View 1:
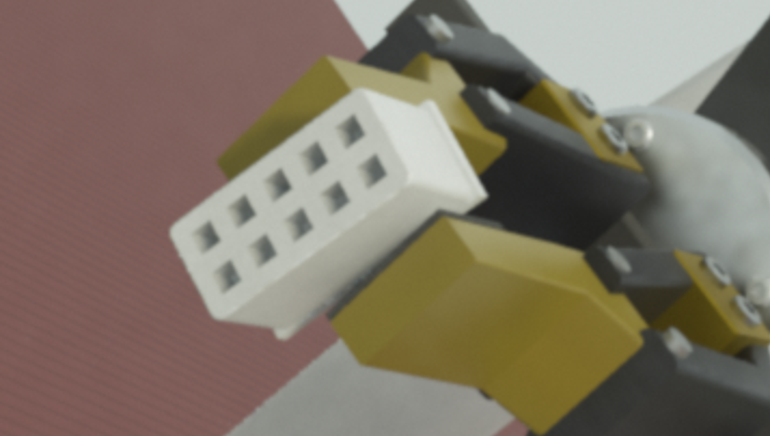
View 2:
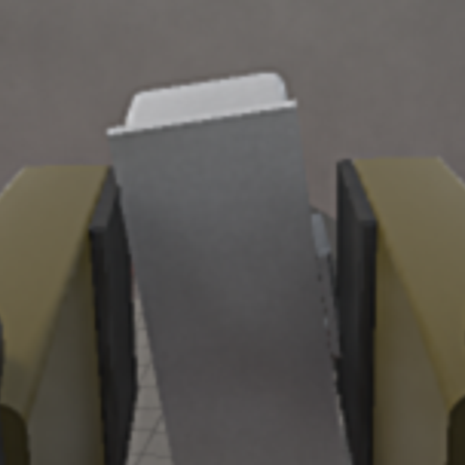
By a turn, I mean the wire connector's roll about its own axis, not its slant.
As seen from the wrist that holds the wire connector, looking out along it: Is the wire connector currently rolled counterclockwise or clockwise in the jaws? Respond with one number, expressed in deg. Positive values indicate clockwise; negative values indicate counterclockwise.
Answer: -8
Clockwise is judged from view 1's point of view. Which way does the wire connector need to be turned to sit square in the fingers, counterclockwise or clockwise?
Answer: counterclockwise
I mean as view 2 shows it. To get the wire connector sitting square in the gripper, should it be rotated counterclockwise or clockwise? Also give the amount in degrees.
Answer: clockwise, 8°
